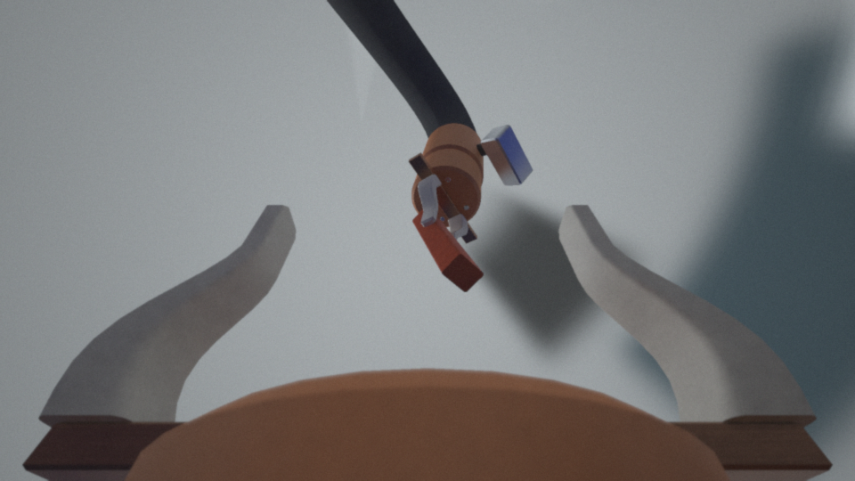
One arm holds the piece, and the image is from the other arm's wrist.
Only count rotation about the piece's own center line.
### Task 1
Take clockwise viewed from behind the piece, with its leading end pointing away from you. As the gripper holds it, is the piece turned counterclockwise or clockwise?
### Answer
Clockwise
